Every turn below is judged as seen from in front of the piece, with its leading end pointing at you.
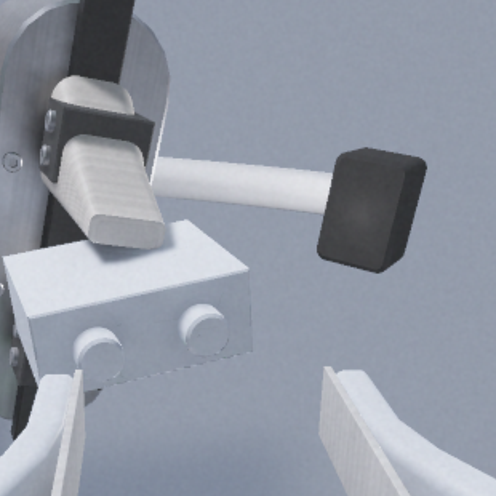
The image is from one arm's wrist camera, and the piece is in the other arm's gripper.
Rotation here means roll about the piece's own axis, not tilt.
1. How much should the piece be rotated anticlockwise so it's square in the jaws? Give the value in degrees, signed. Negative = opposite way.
-19
